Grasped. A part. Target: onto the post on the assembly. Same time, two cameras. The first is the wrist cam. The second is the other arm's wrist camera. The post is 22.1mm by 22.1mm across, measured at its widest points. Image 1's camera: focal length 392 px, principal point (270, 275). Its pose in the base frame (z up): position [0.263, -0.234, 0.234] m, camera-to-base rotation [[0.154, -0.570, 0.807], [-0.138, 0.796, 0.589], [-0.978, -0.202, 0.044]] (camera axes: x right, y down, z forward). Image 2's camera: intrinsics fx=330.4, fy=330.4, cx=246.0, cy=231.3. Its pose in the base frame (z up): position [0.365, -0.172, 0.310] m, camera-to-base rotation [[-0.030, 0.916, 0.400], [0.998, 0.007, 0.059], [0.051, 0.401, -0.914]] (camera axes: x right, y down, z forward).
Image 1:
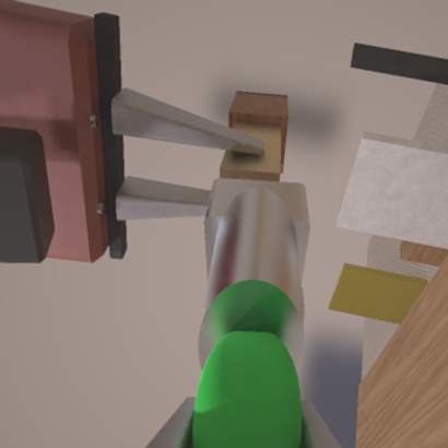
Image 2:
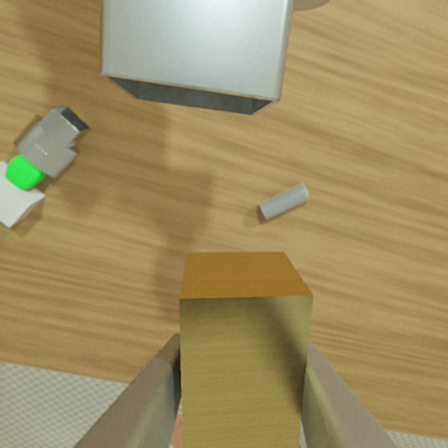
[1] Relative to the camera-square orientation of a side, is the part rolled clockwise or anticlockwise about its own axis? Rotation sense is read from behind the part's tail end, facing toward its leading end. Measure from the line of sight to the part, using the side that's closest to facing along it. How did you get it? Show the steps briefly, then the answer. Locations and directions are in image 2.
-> Across its leading end, its midline runs from (118, 89) to (266, 110)
Square to the camera, that would run from (117, 88) to (266, 110)
So it's rolled about 2° clockwise
Final answer: Clockwise

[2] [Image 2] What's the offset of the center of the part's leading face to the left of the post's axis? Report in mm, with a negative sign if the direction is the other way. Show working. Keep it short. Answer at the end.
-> Leading end at (194, 100), post at (241, 270)
Gap along the axis ≈ 31.2 mm
Pushed straight on, it lands at (196, 263)
Its miss has a component of 44.6 px to the left
Scale that way ≈ 5.02 px/mm
Offset = 44.6 / 5.02 = 8.9 mm
Final answer: 8.9

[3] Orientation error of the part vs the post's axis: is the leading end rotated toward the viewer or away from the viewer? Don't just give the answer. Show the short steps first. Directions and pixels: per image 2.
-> If it were straight, the part would be seen about 96° from end-on
It's seen about 97° from end-on
Its tail end leans 97 - 96 = 1° away from the viewer, so its leading end points toward the viewer
Final answer: Toward

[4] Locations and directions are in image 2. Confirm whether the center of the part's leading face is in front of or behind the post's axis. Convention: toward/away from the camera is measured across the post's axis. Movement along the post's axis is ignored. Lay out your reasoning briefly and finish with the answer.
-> Image 2: leading end at (194, 100), post at (241, 270)
Image 1: leading end at (257, 219), post at (248, 198)
Let g be the gap along the axis, d the offset away from image 2's camera, and s the offset to the right in image 2
s ≈ -8.9 mm
In image 2 it looks 30.1 mm out along the axis: 0.92 g + 0.38 d + 0.03 s = 30.1
In image 1 it looks 3.6 mm across the axis (right is positive): 1.0 d + 0.06 s = 3.6
Solving: g = 31.3 mm, d = 4.1 mm
Final answer: Behind

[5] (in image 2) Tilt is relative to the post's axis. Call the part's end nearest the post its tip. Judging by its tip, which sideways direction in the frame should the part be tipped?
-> Right

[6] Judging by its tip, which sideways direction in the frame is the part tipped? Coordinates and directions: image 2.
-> Left
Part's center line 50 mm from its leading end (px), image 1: (251, 355)
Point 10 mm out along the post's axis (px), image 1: (246, 211)
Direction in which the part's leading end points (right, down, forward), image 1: [0.00, -0.67, 0.74]
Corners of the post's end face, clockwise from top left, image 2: (186, 252), (283, 251), (313, 295), (179, 298)
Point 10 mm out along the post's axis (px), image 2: (242, 221)
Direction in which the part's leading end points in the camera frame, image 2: [-0.12, 0.96, 0.24]
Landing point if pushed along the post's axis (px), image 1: (261, 177)

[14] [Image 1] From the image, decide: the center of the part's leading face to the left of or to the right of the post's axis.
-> Right

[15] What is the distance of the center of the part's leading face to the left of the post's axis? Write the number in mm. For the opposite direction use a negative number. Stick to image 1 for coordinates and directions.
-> -3.8

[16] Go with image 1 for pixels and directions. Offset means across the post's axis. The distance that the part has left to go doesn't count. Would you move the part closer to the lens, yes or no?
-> No

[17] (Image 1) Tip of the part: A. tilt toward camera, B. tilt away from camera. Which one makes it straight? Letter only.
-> B
